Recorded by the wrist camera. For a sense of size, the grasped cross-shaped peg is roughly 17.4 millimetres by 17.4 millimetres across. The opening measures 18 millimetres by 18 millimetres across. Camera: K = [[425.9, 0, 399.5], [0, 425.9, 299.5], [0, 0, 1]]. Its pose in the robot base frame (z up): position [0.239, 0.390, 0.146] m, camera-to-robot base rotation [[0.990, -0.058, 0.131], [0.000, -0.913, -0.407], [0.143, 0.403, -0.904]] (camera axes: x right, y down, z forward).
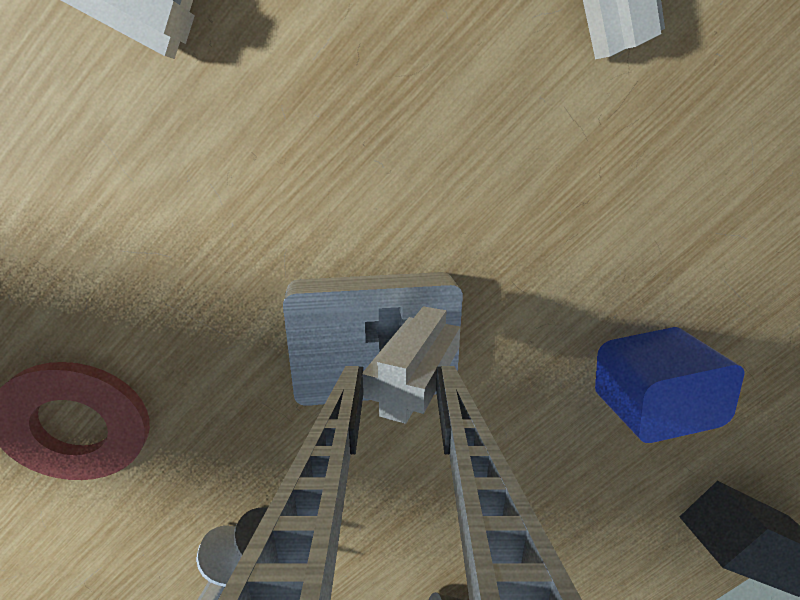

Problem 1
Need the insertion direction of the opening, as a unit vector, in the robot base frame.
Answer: [0.00, 0.00, -1.00]

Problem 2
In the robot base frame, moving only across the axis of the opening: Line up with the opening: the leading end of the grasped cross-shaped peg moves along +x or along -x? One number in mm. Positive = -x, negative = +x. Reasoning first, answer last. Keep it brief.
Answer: Move right ≈ -13.7 mm, along [0.95, 0.31, 0.00]
Move farther from the camera ≈ 1.2 mm, along [0.31, -0.95, 0.00]
x: -13.7 × 0.95 + 1.2 × 0.31 = -12.6 mm
=> 12.6

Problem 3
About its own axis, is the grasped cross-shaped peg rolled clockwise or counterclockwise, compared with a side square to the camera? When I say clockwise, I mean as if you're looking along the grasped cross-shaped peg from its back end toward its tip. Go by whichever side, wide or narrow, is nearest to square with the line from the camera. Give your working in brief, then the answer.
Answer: Across its tip, its midline runs from (409, 327) to (459, 337)
Square to the camera, that would run from (411, 317) to (456, 347)
So it's rolled about 28° counterclockwise
=> Counterclockwise

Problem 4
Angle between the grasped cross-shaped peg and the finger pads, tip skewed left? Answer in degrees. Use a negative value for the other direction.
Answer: -22

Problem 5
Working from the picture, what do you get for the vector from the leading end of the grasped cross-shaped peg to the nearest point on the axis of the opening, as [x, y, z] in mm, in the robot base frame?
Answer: [-12.6, -5.3, 0.0]

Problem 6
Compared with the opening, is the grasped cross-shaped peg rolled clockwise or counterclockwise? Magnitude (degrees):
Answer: 0°

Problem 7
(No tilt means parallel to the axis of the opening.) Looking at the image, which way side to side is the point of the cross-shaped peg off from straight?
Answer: Right

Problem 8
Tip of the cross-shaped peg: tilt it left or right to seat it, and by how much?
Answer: Left by 29°

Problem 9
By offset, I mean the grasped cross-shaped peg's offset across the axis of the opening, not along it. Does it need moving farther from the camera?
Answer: Yes.

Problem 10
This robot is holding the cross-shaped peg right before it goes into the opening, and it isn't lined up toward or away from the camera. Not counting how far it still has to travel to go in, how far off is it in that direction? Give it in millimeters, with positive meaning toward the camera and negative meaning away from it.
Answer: +1.2 mm
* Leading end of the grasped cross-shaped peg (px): (433, 332)
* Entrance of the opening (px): (390, 330)
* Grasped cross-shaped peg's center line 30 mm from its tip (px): (398, 384)
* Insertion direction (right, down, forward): [-0.14, -0.40, 0.90]

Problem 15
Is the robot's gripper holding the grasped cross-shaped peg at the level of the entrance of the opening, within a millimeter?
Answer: No
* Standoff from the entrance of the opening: 12.9 mm
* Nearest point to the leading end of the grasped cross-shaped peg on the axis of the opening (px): (395, 349)
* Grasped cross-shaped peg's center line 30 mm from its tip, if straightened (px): (458, 386)
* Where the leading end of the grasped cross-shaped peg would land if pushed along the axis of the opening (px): (426, 314)
